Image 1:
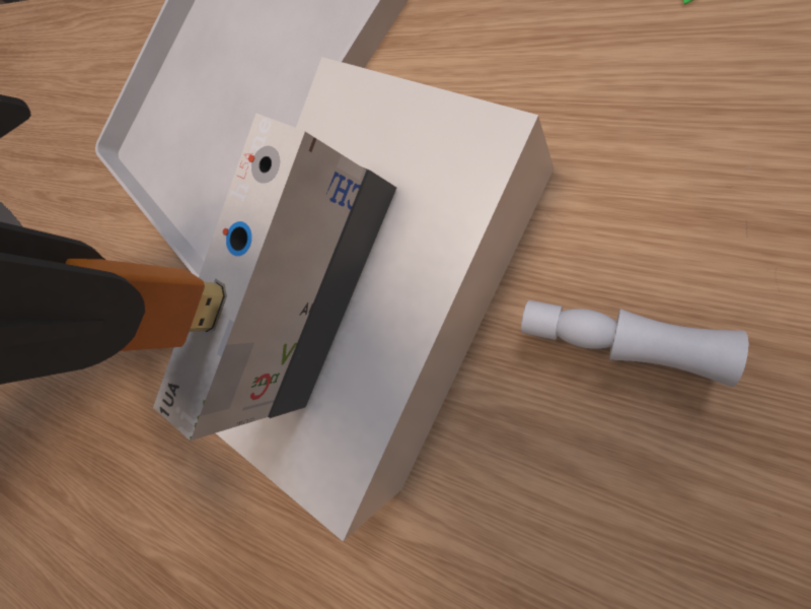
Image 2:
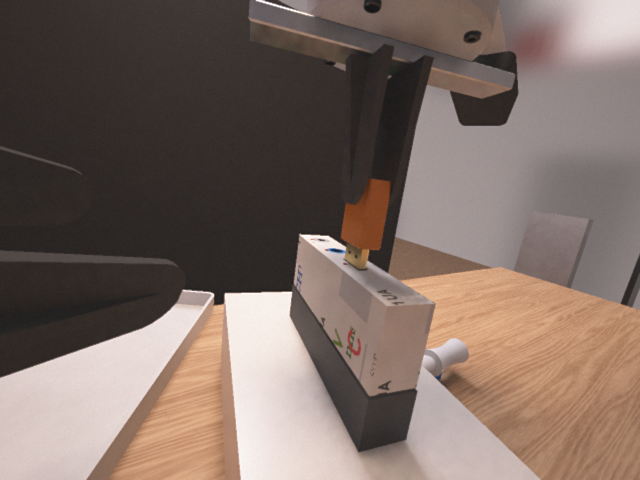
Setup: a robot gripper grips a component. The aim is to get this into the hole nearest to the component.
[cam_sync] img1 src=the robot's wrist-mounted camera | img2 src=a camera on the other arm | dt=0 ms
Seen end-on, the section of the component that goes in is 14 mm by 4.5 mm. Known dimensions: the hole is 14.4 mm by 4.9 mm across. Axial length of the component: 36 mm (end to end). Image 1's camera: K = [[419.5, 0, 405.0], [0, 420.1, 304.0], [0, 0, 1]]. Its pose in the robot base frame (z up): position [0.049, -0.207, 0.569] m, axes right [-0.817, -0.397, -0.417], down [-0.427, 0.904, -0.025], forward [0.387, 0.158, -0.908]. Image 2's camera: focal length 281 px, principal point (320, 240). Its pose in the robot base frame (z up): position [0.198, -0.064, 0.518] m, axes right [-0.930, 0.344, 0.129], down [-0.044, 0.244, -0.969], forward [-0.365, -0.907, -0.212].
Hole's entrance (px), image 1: (213, 308)
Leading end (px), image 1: (212, 308)
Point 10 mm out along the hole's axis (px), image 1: (181, 308)
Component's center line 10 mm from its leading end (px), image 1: (180, 307)
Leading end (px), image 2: (355, 264)
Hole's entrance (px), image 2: (356, 264)
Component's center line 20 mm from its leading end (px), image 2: (363, 218)
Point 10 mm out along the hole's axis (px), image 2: (359, 241)
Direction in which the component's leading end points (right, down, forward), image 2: [-0.13, 0.97, 0.21]
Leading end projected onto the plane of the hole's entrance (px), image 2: (355, 264)
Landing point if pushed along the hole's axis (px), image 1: (213, 308)
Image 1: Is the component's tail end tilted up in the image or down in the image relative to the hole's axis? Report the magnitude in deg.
0°
